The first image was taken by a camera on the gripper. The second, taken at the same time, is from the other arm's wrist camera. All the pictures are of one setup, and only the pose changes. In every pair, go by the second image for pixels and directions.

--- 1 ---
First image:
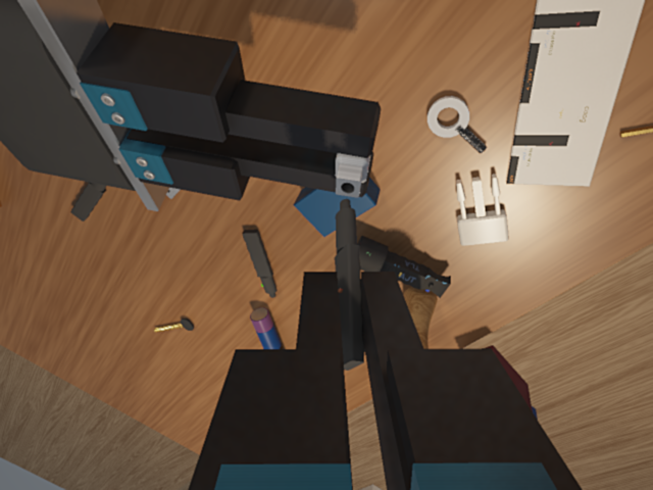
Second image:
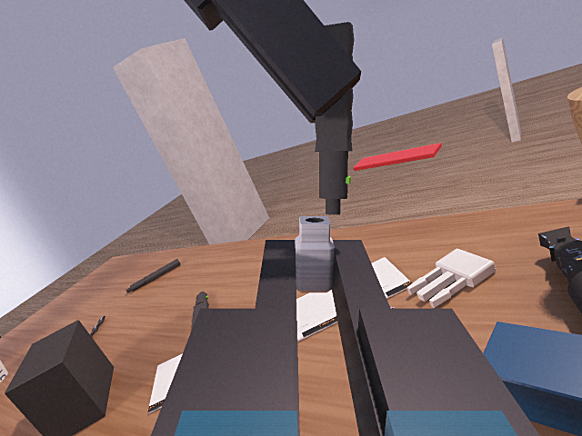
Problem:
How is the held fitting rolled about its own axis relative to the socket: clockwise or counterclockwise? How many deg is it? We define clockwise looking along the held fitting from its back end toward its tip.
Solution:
Clockwise, 23.2°

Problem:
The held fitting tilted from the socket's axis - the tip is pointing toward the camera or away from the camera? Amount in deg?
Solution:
Toward, 10.9°

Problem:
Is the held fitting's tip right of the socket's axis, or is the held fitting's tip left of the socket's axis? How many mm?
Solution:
Right, 5.7 mm

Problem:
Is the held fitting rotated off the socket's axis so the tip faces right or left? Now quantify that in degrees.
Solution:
Right, 1.2°
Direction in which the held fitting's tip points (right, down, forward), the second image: [0.01, 0.99, 0.13]

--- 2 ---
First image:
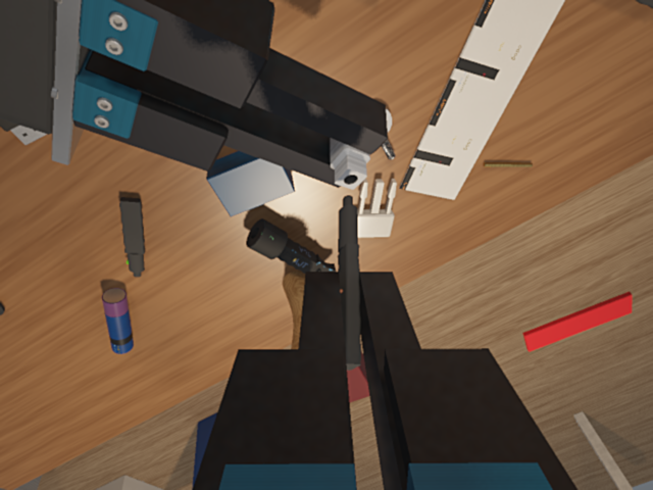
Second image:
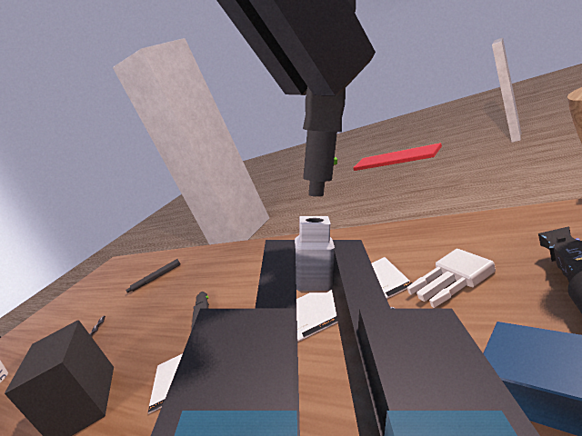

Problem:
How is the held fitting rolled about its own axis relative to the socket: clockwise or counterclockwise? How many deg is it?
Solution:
Counterclockwise, 15.2°

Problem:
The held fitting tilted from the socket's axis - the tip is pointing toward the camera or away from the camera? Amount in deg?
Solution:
Toward, 1.4°

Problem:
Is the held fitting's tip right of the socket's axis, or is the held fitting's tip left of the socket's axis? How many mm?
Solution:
Right, 0.3 mm

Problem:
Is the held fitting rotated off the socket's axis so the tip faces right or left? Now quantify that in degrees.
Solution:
Left, 4.3°
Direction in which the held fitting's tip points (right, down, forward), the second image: [-0.08, 0.95, 0.29]

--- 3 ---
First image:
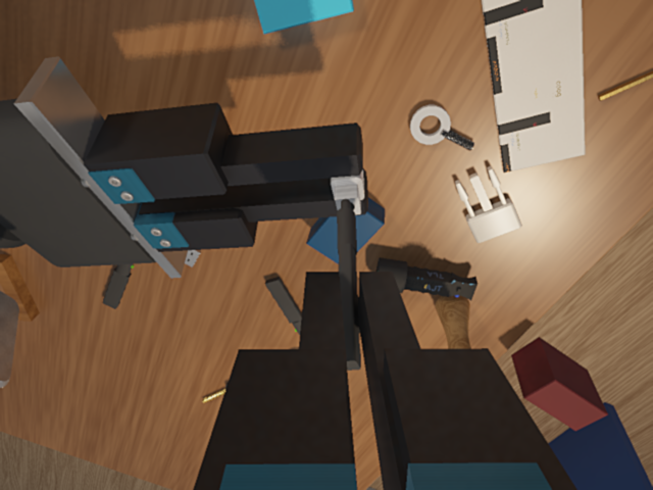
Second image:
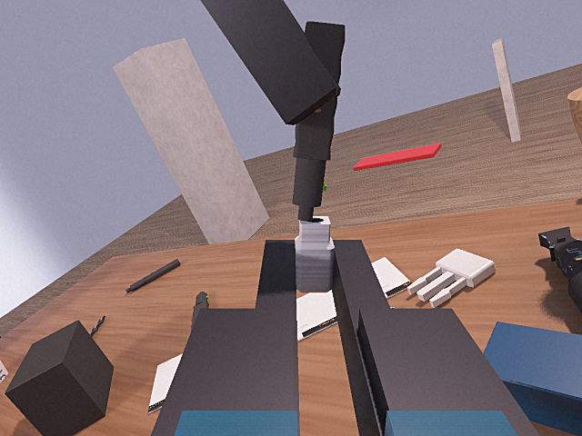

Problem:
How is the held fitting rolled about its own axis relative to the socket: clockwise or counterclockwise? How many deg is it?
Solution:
Counterclockwise, 3.0°

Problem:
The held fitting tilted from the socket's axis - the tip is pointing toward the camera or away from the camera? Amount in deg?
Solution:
Toward, 0.6°

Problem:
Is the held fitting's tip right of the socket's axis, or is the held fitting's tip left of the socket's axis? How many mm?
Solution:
Left, 3.1 mm

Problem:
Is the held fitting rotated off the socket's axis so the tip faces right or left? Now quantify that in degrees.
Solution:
Left, 5.0°
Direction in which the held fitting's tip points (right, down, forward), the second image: [-0.09, 0.95, 0.31]

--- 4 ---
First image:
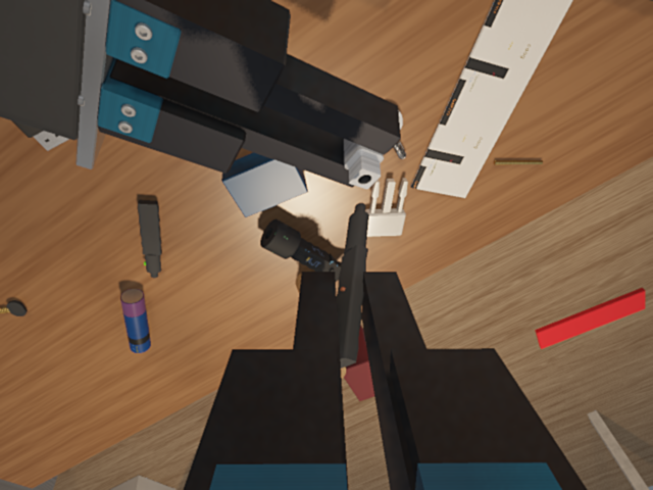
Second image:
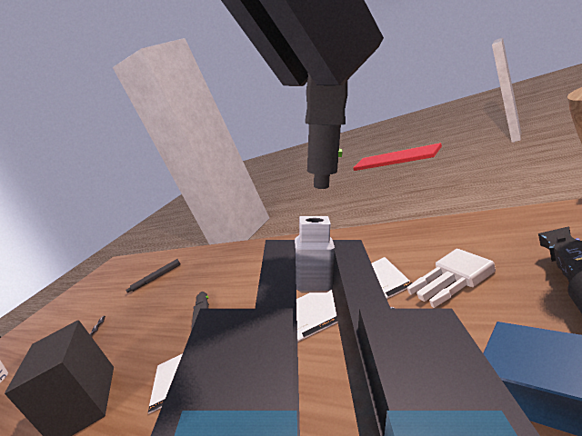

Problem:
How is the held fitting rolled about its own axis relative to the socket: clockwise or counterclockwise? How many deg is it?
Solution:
Counterclockwise, 0.5°

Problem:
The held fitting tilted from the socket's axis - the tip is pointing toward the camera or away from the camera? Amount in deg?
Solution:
Away, 8.6°

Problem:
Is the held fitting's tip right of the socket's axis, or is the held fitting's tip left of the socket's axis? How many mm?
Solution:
Right, 1.8 mm

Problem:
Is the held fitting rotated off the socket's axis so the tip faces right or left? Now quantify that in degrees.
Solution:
Left, 1.7°
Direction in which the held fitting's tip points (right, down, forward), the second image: [-0.02, 0.89, 0.45]

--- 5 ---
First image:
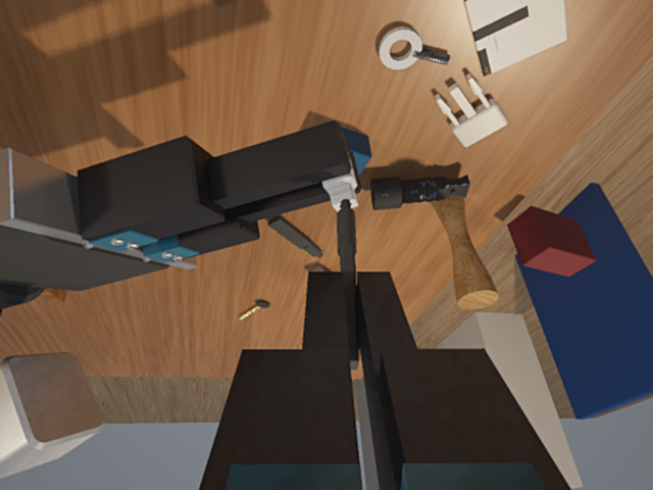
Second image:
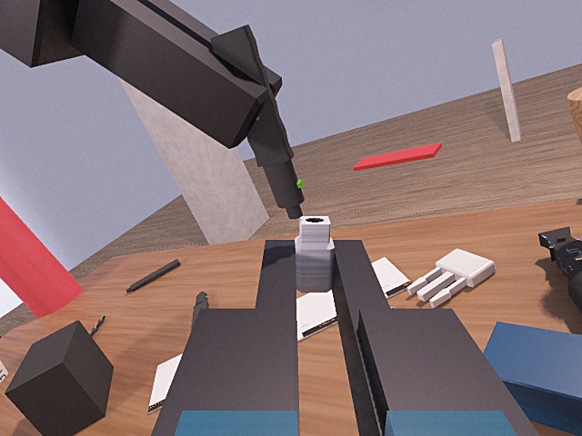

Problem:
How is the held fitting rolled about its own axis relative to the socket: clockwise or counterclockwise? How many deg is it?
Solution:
Clockwise, 16.3°

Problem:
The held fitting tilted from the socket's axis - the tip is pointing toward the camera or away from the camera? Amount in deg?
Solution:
Away, 9.4°

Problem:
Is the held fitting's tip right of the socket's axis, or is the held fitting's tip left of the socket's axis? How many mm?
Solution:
Left, 6.0 mm

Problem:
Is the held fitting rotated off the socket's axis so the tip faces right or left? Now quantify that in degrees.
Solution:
Right, 17.8°
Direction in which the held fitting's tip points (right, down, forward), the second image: [0.31, 0.85, 0.43]

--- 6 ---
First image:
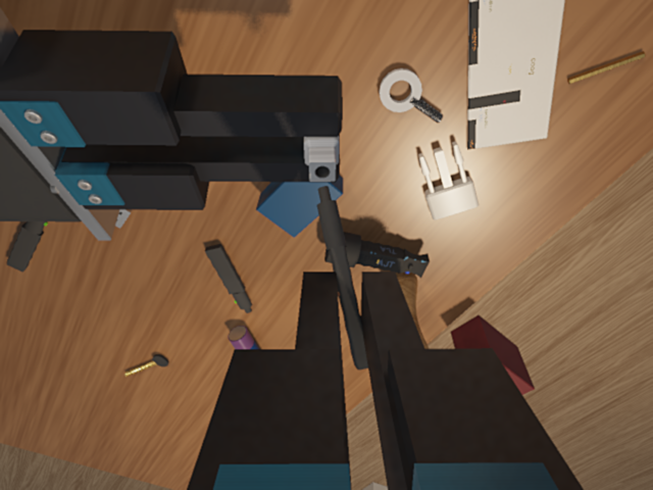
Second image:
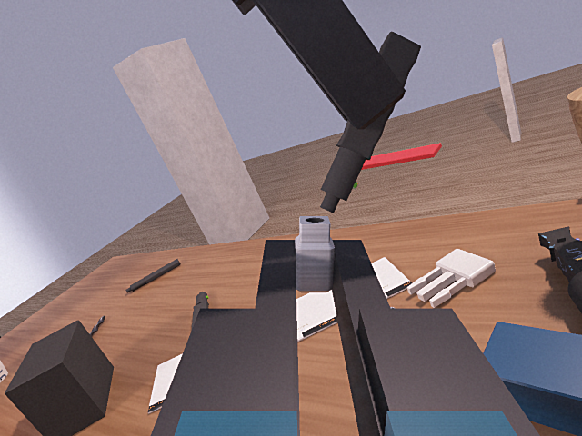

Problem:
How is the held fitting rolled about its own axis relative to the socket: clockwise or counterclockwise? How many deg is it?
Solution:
0.0°

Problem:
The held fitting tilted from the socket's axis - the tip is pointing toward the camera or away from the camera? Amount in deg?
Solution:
Toward, 14.1°

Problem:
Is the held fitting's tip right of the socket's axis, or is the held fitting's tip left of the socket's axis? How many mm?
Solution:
Right, 3.8 mm

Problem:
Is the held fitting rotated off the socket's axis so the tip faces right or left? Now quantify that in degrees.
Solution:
Left, 23.0°
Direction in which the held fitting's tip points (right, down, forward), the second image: [-0.41, 0.91, 0.10]
